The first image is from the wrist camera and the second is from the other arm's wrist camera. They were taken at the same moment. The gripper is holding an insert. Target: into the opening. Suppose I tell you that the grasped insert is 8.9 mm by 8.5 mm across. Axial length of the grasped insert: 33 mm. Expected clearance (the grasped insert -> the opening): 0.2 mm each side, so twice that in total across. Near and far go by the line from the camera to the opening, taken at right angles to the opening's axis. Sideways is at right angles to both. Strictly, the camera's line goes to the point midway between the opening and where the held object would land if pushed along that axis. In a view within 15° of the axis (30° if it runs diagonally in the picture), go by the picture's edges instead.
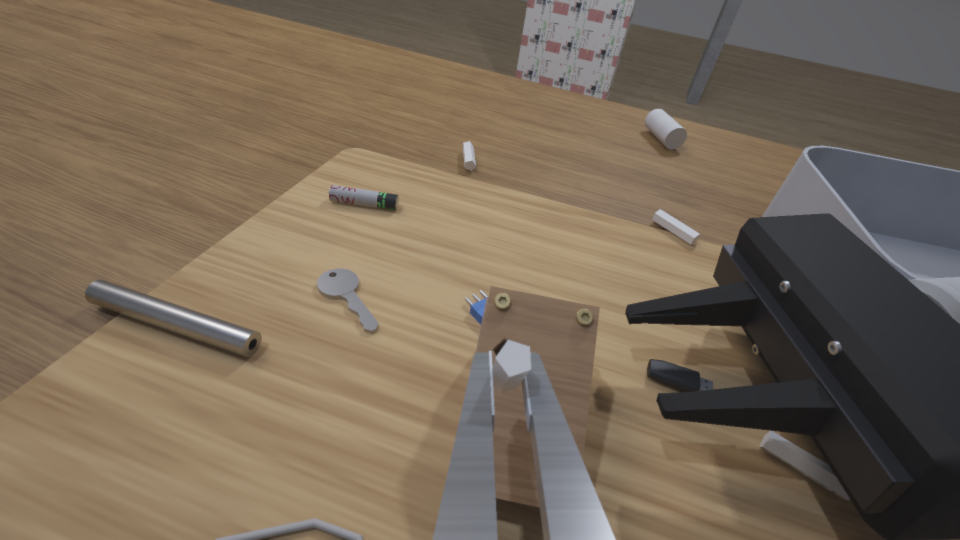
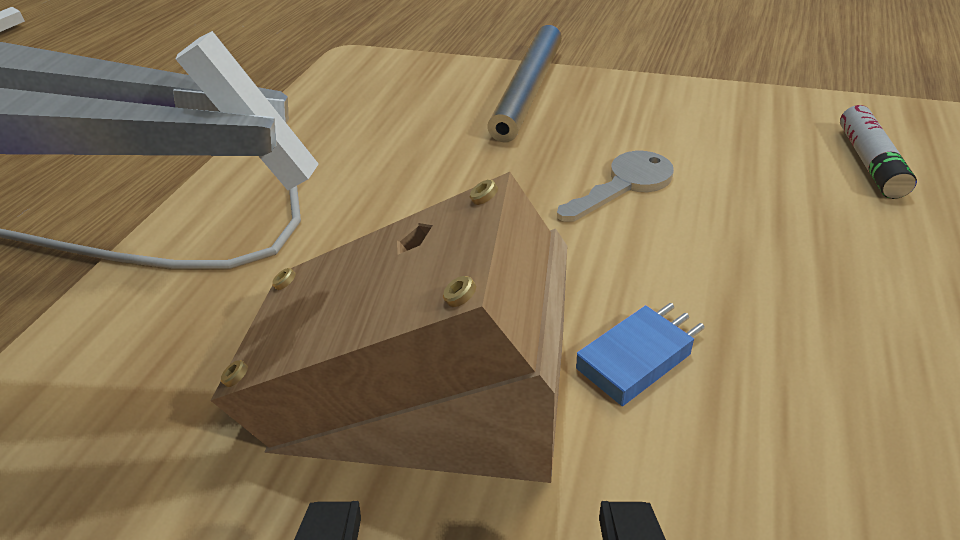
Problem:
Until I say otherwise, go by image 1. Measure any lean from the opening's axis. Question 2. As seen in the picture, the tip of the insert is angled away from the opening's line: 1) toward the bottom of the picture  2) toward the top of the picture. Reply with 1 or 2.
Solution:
1
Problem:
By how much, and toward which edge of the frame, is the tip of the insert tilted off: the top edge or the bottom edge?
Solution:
2.3° toward the bottom edge
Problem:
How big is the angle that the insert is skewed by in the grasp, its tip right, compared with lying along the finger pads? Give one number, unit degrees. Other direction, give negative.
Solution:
-1.2
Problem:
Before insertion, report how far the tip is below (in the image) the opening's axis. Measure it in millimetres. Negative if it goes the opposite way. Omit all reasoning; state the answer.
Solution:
13
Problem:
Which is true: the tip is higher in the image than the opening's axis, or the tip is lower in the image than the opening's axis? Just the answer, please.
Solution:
lower
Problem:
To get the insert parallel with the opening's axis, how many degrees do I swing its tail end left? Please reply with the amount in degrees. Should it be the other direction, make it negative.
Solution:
0.6
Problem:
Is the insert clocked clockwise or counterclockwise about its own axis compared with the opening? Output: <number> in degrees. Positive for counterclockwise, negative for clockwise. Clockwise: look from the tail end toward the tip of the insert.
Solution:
11.4
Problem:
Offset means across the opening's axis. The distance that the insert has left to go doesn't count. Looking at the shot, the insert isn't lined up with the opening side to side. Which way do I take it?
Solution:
Right
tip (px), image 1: [503, 379]
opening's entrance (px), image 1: [506, 352]
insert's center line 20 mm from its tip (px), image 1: [509, 367]
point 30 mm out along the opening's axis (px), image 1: [514, 335]
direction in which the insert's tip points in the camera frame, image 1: [-0.03, 0.37, 0.93]
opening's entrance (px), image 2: [413, 237]
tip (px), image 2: [301, 176]
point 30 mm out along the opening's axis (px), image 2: [328, 134]
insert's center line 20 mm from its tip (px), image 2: [239, 101]
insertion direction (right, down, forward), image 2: [0.53, 0.68, 0.51]
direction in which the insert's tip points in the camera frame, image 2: [0.50, 0.69, 0.53]
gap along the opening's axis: 25 mm
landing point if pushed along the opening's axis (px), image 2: [370, 254]
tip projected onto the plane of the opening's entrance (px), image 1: [498, 387]
